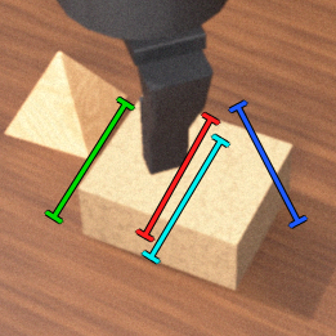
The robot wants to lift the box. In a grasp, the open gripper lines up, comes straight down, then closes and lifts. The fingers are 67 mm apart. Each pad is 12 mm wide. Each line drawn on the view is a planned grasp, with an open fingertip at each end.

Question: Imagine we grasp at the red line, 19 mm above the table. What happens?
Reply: It's held firmly, and lifts cleanly.
